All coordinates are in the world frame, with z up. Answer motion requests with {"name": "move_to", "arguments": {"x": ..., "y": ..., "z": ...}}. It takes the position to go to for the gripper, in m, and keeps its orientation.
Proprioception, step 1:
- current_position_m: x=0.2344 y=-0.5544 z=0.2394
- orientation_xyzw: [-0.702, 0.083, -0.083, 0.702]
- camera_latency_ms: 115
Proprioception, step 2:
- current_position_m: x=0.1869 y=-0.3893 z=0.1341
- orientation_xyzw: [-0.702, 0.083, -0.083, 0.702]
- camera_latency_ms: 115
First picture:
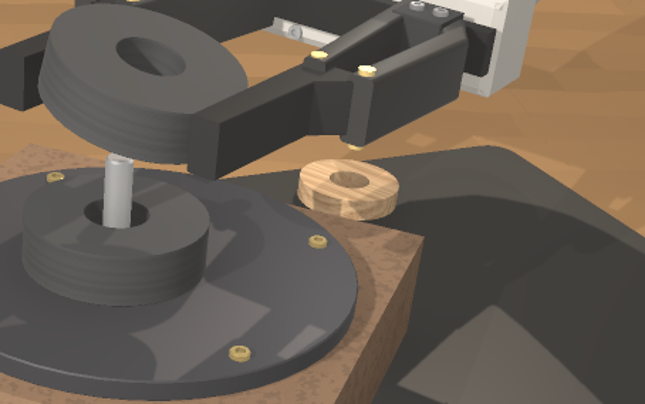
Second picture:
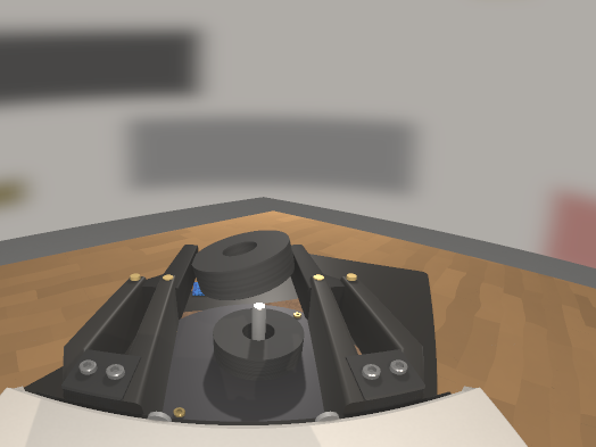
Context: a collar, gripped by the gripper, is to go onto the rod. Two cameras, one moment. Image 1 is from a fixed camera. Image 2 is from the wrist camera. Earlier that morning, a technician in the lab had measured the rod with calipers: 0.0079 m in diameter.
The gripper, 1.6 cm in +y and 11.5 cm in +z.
{"name": "move_to", "arguments": {"x": 0.1869, "y": -0.3733, "z": 0.2491}}

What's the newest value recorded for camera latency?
115 ms
